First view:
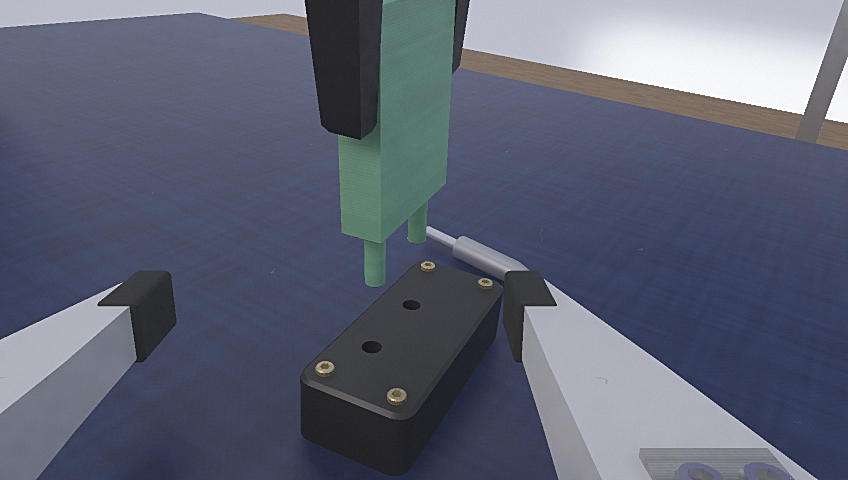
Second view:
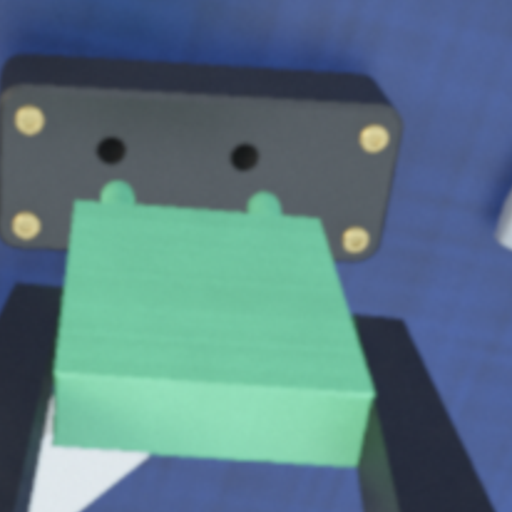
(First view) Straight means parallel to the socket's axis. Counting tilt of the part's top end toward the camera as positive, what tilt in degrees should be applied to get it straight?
-3°

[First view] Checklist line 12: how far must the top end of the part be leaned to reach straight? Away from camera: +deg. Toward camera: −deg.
3°

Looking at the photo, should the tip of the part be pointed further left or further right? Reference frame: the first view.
It should be pointed further left.

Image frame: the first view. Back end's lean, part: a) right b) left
b
